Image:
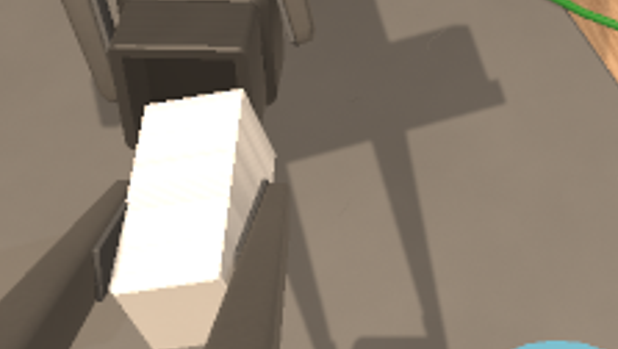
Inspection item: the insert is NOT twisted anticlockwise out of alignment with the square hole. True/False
False
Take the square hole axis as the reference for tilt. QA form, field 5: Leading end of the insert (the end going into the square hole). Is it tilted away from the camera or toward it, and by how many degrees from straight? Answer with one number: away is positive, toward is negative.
-7°
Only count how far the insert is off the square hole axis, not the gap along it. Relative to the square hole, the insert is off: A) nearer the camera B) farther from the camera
A
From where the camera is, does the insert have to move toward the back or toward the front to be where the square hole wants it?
back
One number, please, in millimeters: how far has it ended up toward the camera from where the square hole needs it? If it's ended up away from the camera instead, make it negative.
+2.7 mm
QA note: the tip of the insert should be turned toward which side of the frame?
Right
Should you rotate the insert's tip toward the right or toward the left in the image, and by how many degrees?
Toward the right, 4°
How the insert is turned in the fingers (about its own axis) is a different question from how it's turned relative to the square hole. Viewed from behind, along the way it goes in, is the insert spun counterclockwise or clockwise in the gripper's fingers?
counterclockwise
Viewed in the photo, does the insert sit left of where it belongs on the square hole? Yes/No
No
